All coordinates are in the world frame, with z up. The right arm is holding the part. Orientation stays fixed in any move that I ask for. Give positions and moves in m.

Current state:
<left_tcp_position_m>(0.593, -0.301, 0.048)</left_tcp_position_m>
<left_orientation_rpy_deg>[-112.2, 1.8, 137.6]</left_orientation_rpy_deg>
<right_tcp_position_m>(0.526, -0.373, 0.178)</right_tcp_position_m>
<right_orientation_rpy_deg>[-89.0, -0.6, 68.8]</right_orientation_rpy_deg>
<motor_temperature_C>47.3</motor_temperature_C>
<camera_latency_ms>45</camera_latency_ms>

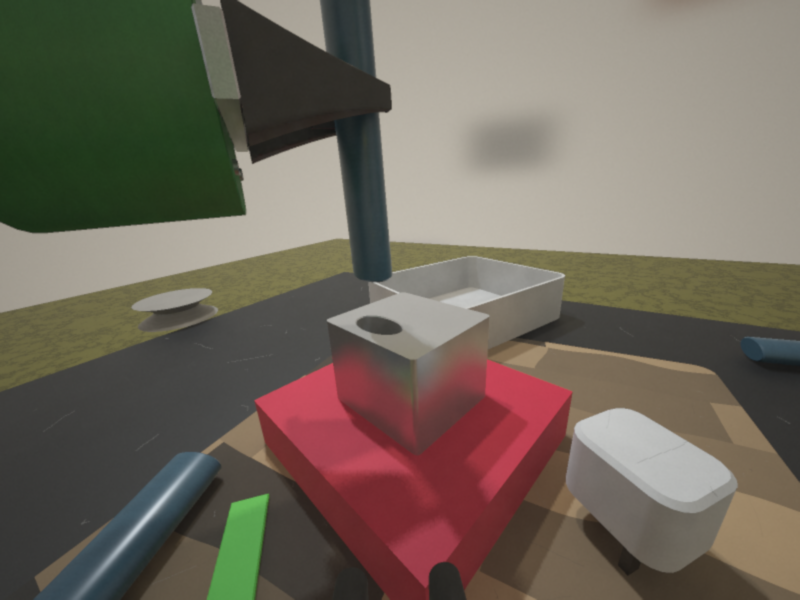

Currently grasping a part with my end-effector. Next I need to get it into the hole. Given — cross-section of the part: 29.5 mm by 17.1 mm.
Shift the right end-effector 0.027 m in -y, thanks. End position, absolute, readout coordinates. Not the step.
(0.526, -0.400, 0.178)
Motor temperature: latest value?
47.3 C
